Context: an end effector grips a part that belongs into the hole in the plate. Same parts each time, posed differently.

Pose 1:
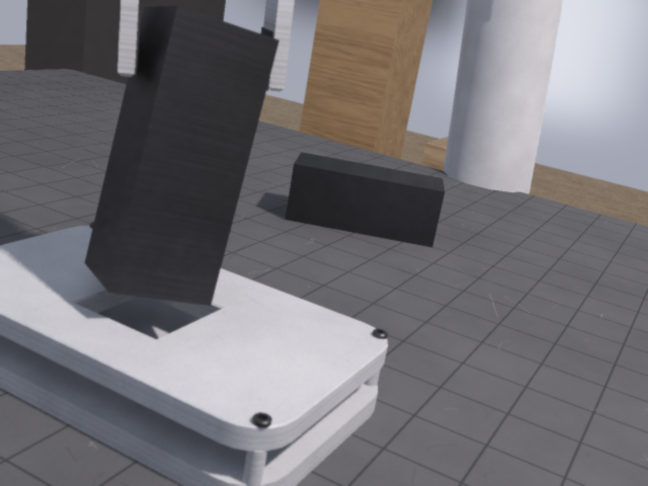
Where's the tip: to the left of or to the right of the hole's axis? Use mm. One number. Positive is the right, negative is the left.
-1.9
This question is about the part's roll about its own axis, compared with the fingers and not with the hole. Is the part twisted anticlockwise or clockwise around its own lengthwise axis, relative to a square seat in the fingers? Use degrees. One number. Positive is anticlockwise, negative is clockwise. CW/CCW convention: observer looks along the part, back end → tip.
+14
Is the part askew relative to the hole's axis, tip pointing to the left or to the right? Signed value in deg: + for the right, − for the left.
-8
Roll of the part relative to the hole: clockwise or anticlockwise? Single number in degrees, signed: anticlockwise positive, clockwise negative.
-34
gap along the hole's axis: 6.1 mm

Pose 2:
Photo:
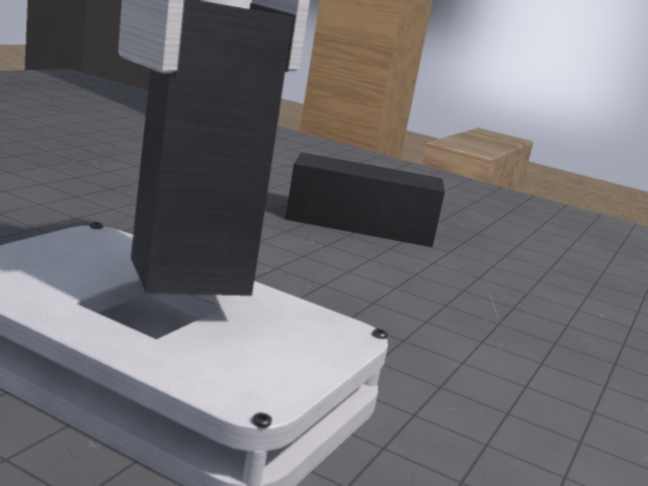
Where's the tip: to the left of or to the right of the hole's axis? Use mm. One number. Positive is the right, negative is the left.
+11.1
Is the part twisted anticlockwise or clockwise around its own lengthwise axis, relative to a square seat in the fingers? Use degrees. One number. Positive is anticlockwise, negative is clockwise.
-28
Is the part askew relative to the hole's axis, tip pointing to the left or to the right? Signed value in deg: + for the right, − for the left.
0
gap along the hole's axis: 10.7 mm

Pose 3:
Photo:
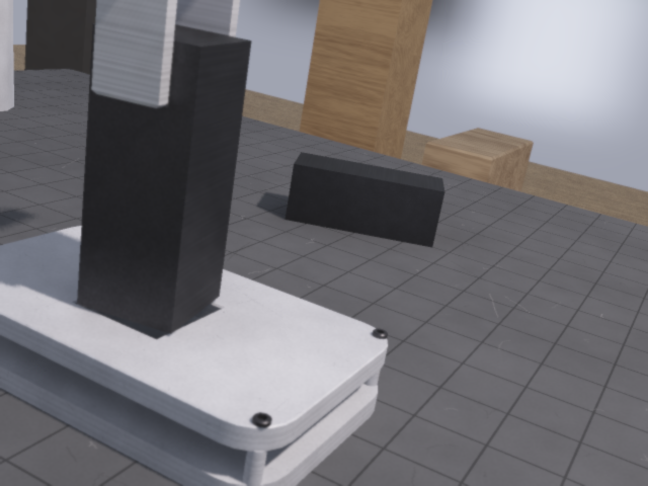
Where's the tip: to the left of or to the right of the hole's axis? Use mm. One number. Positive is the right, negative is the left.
0.0
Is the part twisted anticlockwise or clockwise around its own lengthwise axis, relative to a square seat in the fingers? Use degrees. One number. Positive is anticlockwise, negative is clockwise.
0
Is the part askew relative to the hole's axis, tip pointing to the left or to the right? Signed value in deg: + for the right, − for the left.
0
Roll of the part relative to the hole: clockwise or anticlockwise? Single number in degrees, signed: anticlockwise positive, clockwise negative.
+10
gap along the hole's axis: 1.6 mm

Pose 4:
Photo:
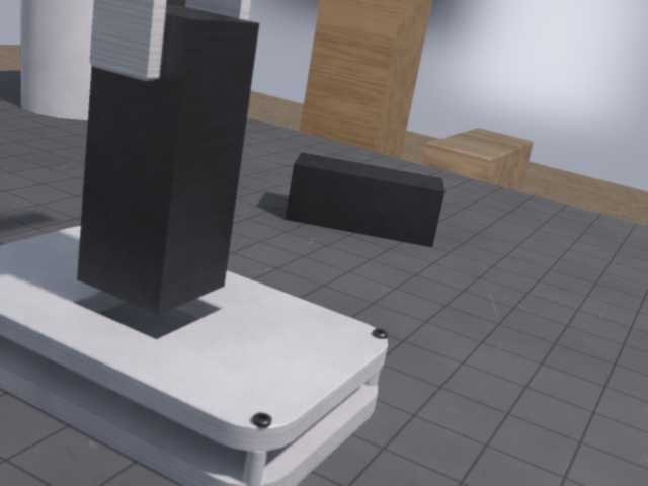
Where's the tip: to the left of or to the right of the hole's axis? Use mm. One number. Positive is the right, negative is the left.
0.0
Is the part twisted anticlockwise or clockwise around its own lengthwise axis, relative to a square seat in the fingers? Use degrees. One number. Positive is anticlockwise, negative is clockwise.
0
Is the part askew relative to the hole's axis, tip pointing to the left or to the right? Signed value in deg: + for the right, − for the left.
0
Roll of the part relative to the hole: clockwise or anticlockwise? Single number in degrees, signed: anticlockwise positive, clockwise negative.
0
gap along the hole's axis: 7.4 mm

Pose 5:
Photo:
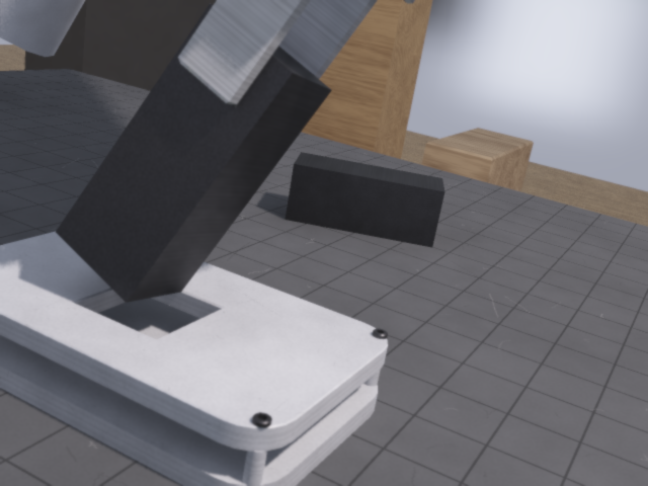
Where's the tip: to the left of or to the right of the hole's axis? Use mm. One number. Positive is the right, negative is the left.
-10.3
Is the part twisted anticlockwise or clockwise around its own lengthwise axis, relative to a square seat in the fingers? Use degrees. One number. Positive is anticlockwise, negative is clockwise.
0
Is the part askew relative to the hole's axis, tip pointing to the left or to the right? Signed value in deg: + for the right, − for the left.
-27
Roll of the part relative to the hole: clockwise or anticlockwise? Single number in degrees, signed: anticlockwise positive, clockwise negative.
+4
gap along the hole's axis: 10.2 mm

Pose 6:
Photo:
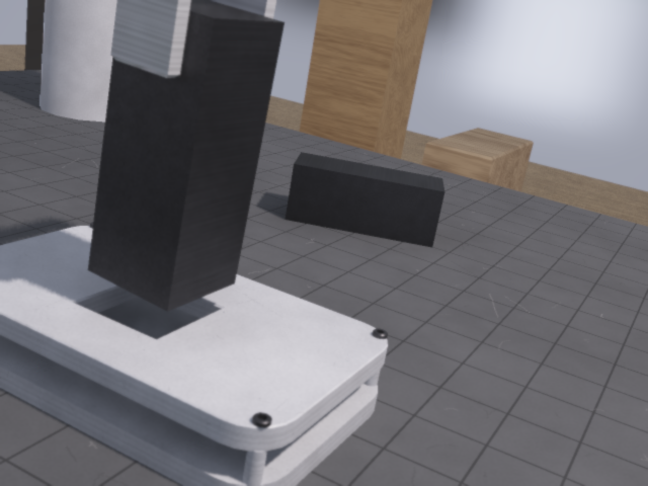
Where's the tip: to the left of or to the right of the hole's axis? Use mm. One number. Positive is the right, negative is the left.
+3.0
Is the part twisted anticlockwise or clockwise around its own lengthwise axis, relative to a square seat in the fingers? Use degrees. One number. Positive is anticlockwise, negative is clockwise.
0
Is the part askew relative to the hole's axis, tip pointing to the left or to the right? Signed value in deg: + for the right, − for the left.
-2
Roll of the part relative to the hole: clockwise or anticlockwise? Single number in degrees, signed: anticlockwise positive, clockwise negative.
-2
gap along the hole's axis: 10.0 mm

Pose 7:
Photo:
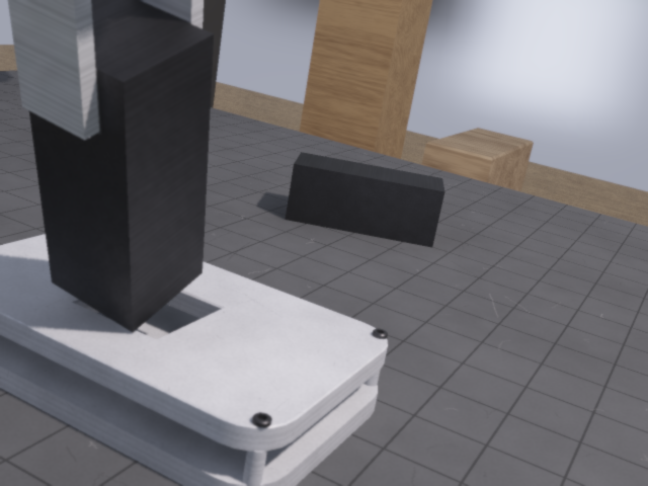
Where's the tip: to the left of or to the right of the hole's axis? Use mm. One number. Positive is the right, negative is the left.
-7.4
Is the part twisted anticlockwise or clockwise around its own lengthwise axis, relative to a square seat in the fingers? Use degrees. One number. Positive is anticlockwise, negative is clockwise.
0
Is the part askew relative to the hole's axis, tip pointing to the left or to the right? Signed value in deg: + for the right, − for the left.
+5
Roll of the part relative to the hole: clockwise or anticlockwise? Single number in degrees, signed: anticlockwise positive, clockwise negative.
+1
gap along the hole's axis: 8.8 mm

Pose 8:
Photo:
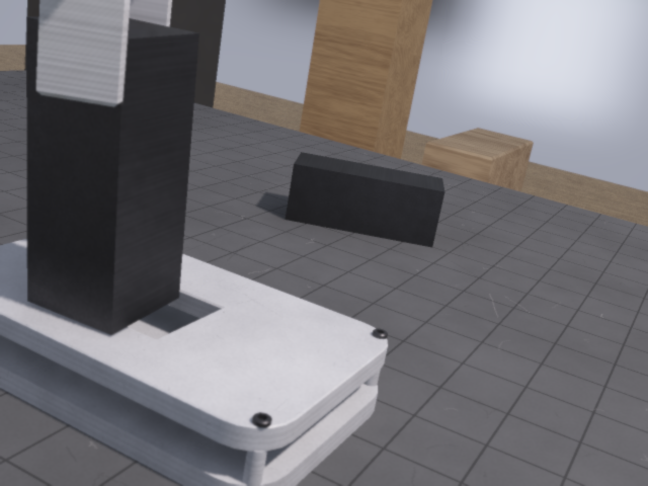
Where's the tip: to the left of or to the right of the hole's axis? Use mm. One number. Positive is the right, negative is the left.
-13.8
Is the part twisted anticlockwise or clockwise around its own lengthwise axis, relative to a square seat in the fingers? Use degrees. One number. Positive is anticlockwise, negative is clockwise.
-24
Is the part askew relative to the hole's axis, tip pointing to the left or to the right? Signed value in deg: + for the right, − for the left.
+2
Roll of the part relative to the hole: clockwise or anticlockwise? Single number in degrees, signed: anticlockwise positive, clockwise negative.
+3
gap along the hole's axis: 1.5 mm
